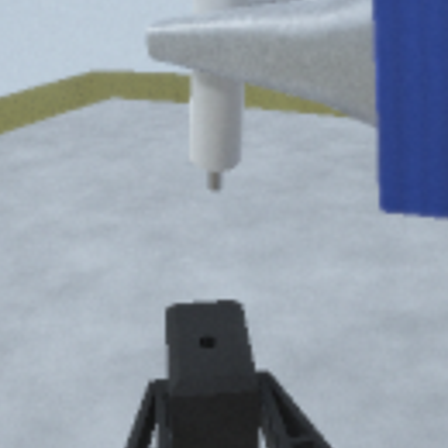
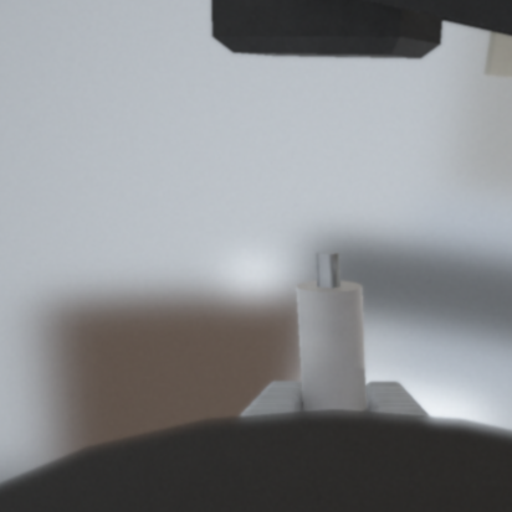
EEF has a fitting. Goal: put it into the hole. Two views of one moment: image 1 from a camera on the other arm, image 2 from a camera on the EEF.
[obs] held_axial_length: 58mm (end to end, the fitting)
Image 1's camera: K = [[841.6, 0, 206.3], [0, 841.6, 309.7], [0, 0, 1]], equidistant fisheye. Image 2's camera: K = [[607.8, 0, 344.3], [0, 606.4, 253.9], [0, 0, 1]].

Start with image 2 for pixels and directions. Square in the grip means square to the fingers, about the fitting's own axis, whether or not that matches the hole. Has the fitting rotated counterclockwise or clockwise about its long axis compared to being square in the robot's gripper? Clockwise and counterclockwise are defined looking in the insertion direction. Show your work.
Across its tip, its midline runs from (316, 252) to (338, 253)
Square in the fingers, that would run from (314, 253) to (339, 252)
So it's rolled about 30° counterclockwise
So: Counterclockwise
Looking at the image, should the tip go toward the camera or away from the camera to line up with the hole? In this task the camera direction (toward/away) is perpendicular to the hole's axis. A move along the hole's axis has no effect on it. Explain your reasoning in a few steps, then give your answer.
Image 2: tip at (327, 252), hole at (338, 56)
Image 1: tip at (213, 185), hole at (207, 342)
Let g be the gap along the axis, d the offset away from image 2's camera, and s the offset to the right in image 2
s ≈ -0.9 mm
In image 2 it looks 27.0 mm out along the axis: 1.0 g + 0.03 d = 27.0
In image 1 it looks 2.2 mm across the axis (right is positive): -0.89 d - 0.46 s = 2.2
Solving: g = 27.1 mm, d = -2.0 mm
So: Away
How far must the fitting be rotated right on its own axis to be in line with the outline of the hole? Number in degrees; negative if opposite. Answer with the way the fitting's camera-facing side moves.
1
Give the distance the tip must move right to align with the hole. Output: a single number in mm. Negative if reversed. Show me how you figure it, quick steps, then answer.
Tip at (327, 252), hole at (338, 56)
Gap along the axis ≈ 27.1 mm
Pushed straight in, it lands at (332, 55)
Its miss has a component of 6.5 px left
Scale that way ≈ 7.52 px/mm
Offset = 6.5 / 7.52 = 0.9 mm
So: 0.9
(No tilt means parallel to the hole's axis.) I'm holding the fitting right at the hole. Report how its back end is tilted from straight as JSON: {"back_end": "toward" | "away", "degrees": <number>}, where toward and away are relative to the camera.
{"back_end": "toward", "degrees": 7}
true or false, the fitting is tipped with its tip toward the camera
false
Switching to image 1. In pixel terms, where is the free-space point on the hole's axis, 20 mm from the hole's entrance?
(201, 229)
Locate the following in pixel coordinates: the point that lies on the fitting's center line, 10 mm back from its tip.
(216, 124)
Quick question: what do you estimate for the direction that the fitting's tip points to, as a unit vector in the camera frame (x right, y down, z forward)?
[-0.03, 0.81, 0.59]
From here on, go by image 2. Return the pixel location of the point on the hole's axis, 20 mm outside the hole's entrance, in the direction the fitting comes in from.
(334, 201)
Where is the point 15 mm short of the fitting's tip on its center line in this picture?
(332, 352)
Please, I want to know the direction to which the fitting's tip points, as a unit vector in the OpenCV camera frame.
[-0.04, -0.99, -0.16]
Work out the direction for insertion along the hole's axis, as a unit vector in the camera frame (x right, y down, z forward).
[0.03, -0.96, -0.28]
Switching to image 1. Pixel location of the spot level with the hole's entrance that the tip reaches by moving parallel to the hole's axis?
(221, 342)
